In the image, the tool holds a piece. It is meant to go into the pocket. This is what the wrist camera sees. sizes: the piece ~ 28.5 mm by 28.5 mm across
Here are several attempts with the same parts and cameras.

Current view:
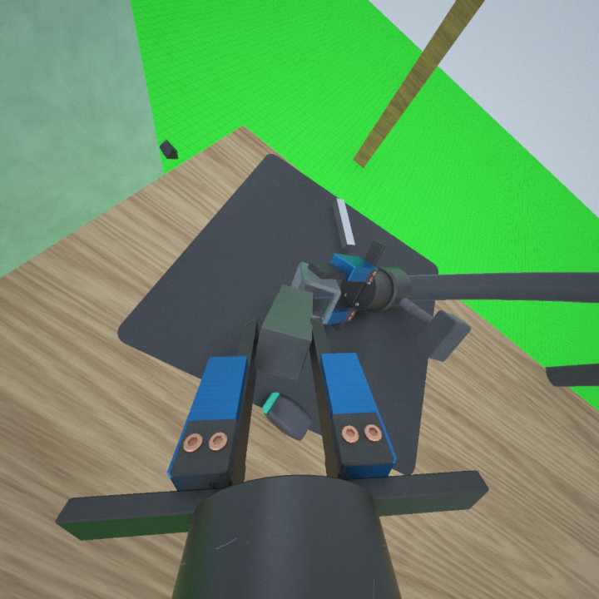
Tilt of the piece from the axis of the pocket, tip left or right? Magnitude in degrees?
right, 4 deg

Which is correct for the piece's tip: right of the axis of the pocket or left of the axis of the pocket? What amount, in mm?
left, 20 mm

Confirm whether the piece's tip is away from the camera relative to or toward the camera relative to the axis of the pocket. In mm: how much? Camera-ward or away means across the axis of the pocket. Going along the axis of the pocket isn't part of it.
toward, 9 mm

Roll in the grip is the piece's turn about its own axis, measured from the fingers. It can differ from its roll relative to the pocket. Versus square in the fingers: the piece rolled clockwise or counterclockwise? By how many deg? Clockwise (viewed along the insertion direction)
clockwise, 15 deg

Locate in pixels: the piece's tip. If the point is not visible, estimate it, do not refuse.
(293, 302)

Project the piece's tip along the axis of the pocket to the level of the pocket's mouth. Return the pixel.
(293, 297)

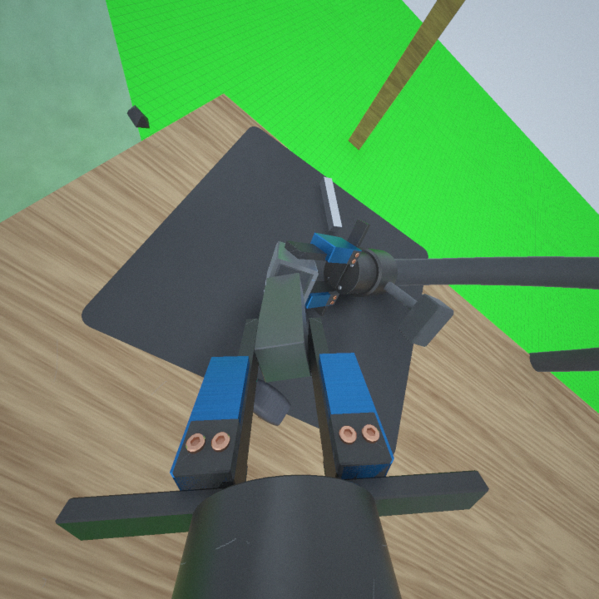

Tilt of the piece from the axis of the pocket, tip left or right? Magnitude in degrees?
right, 1 deg

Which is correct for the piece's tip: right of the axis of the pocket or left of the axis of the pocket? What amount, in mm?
left, 4 mm

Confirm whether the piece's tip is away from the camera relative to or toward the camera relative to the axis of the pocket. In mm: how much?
away, 1 mm

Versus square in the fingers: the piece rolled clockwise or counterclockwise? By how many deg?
counterclockwise, 11 deg

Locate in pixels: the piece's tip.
(286, 289)

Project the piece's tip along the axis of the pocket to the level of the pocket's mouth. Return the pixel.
(286, 285)
